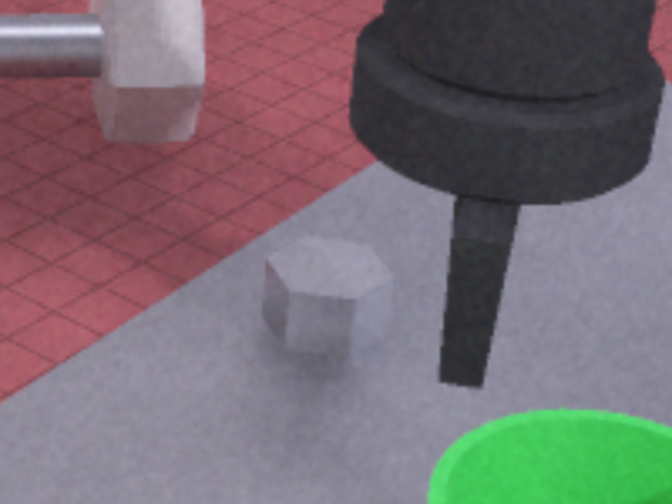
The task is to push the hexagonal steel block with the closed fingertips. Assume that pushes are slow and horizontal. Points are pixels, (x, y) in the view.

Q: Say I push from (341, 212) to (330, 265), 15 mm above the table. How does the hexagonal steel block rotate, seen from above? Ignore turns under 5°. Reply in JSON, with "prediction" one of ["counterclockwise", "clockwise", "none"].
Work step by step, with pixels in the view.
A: In the view, it goes mostly down.
The center of mass is at (326, 296). Projected to the push's height, it's at (327, 285).
The push's line passes through the center of mass.
Pushing down, through the center of mass, slides it with almost no turn.
Answer: {"prediction": "none"}
